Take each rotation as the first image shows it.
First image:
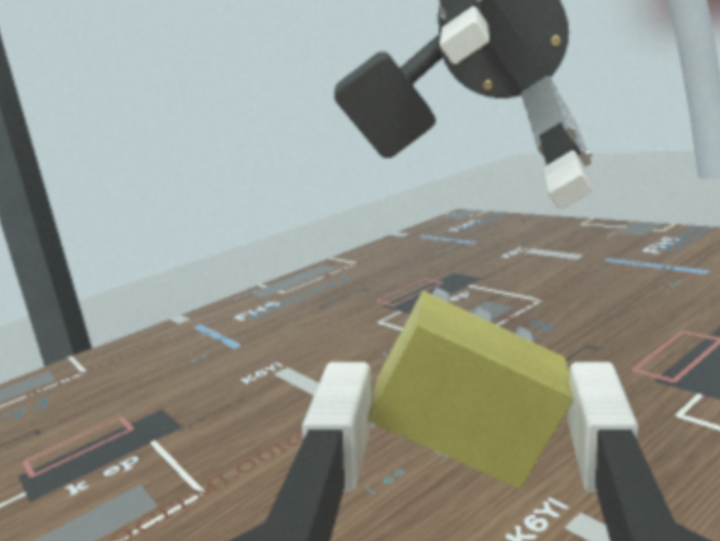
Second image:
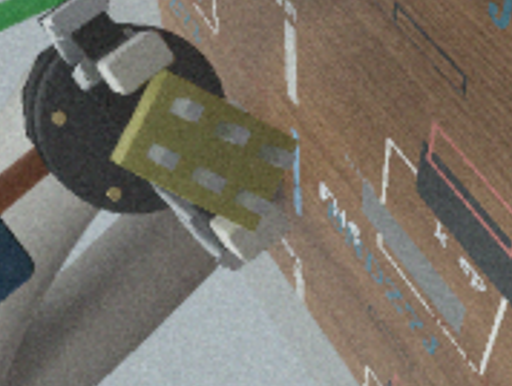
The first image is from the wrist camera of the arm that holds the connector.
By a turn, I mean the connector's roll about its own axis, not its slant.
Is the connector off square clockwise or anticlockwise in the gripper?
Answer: Clockwise
